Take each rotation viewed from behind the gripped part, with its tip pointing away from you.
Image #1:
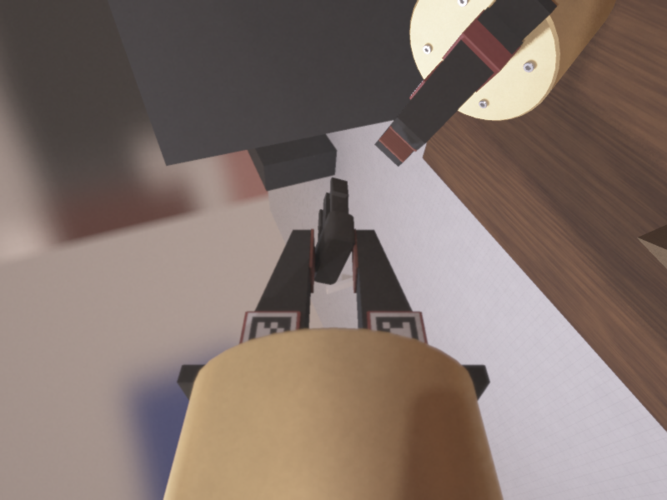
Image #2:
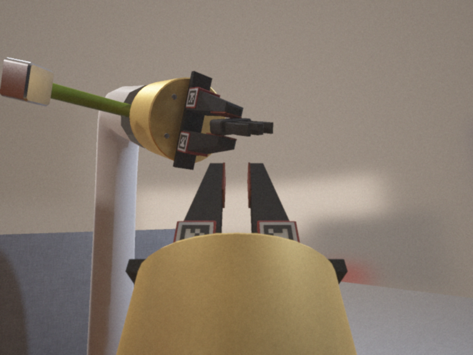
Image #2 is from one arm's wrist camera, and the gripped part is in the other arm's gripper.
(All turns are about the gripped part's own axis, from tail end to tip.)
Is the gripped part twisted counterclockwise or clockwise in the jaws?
clockwise

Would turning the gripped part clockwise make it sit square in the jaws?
no
